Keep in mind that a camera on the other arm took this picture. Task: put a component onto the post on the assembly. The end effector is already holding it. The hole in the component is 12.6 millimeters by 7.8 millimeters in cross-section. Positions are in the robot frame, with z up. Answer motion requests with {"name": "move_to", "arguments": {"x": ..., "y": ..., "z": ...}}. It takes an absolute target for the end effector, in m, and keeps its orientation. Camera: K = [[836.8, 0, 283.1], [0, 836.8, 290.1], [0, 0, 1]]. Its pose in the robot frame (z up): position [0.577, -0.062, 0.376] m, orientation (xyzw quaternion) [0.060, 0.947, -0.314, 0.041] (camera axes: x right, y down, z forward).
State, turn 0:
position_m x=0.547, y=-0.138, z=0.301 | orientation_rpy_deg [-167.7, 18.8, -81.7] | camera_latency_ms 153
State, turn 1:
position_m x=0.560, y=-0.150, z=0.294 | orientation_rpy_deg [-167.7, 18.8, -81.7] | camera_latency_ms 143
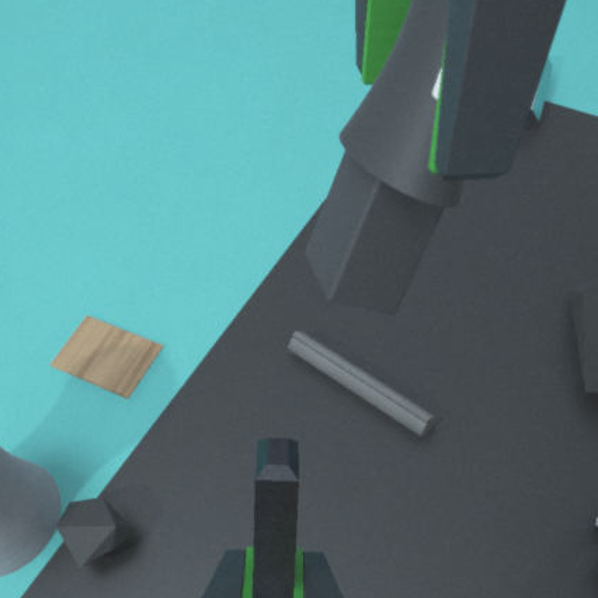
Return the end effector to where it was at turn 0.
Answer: {"name": "move_to", "arguments": {"x": 0.547, "y": -0.138, "z": 0.301}}
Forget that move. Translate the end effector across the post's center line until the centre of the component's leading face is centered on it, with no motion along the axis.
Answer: {"name": "move_to", "arguments": {"x": 0.570, "y": -0.147, "z": 0.298}}
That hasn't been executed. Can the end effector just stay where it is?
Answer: {"name": "move_to", "arguments": {"x": 0.560, "y": -0.150, "z": 0.294}}
